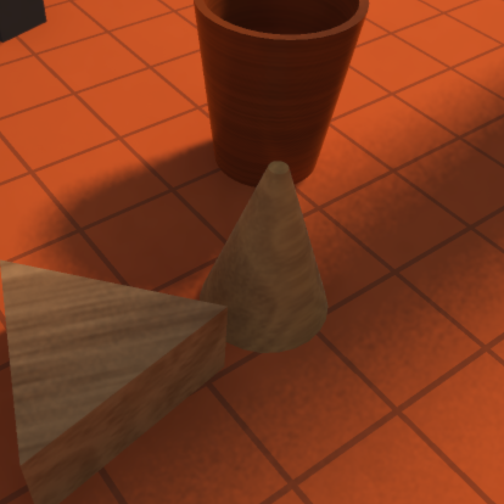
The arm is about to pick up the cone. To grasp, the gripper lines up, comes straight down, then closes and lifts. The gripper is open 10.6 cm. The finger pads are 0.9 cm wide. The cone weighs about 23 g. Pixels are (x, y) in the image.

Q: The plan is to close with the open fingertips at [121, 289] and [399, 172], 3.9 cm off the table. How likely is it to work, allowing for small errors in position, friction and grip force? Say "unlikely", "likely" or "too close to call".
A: likely
